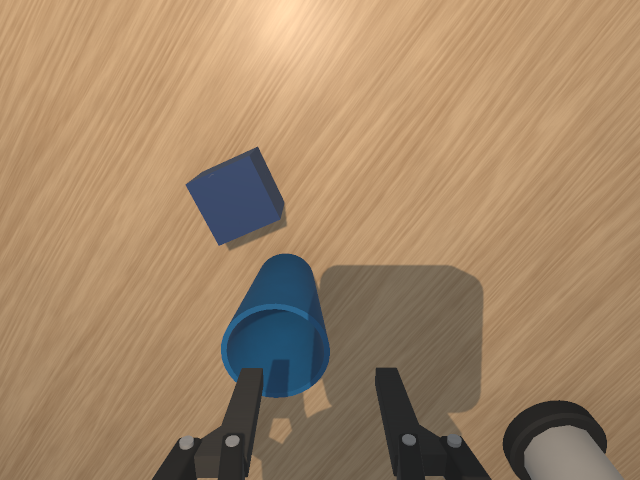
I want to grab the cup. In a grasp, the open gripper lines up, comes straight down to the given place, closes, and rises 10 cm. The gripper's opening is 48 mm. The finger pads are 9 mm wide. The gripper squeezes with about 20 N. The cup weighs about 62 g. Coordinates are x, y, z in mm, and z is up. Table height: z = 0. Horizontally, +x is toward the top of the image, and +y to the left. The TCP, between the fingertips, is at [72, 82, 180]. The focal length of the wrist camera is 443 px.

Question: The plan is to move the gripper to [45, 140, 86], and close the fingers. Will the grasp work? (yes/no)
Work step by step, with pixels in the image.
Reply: Open fingertips: [191, 324] and [265, 324]
Their height above the table: 86 mm
Way in: clear.
The fingers overlap it by 22 mm from their tips.
Width at the pads: 7 mm
Once gripped, the pads press on it head-on.
Weight: about 62 g
Center of mass: [281, 309], 30 mm horizontally from the middle of where it's gripped
The pads can hold that.
Answer: yes
